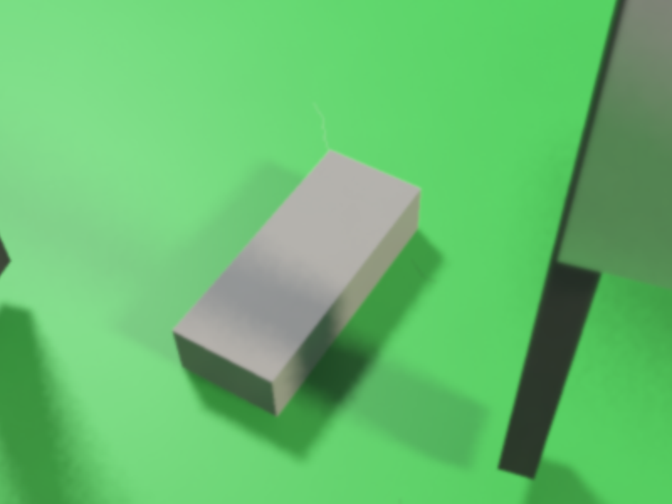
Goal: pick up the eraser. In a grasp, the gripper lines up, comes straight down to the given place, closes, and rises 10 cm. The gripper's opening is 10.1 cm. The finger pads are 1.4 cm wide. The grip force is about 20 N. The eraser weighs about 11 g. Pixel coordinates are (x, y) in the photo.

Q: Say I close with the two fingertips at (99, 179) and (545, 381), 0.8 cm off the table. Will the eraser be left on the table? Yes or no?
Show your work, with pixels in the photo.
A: Way in: clear.
The fingers overlap it by 0.4 cm from their tips.
Width at the pads: 2.1 cm
Once gripped, the pads press on it head-on.
Weight: about 11 g
Center of mass: (305, 274), 0.1 cm horizontally from the middle of where it's gripped
The pads can hold that.
Answer: No
